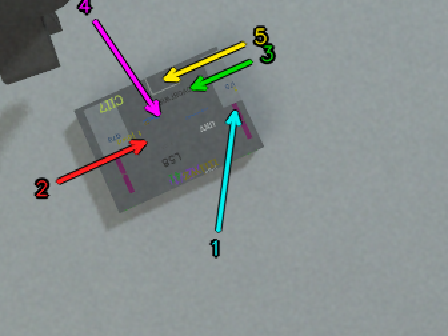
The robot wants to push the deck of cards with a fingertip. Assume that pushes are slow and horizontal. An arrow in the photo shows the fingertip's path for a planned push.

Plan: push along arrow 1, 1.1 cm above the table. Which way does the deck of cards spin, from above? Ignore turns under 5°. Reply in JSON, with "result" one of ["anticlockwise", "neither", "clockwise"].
{"result": "anticlockwise"}

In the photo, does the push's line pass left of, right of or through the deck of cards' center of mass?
Right of it

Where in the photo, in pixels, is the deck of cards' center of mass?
(168, 130)

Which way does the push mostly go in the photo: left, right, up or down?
up

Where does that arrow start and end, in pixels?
From (218, 230) to (235, 112)
